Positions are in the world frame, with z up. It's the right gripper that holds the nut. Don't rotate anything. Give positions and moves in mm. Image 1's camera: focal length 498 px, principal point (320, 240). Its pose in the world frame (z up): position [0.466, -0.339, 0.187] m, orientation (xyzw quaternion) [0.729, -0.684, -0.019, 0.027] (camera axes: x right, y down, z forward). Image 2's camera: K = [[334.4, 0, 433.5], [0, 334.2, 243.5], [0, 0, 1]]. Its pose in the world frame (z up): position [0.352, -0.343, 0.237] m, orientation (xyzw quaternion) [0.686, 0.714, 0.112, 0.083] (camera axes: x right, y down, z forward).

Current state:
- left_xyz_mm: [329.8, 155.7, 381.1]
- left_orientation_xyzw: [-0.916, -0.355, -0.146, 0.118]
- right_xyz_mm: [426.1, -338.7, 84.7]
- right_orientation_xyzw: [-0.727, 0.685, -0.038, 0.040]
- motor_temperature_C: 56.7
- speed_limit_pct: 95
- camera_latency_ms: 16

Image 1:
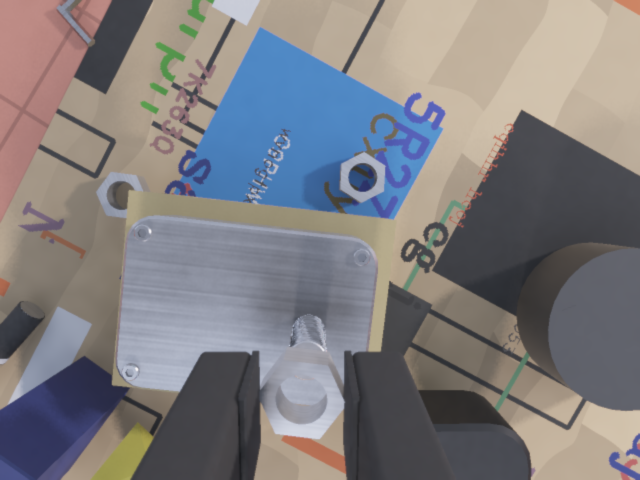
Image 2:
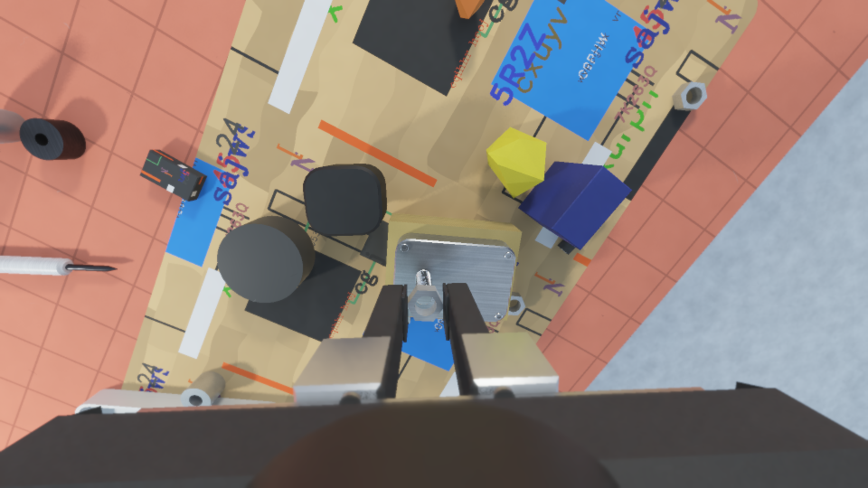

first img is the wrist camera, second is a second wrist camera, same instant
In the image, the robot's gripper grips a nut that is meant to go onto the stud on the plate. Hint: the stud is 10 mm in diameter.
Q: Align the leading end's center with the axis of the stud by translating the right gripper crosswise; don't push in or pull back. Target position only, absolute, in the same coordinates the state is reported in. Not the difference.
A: [428.6, -339.0, 84.7]
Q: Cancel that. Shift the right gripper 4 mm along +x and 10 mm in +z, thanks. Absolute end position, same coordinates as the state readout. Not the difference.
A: [430.1, -338.7, 94.7]
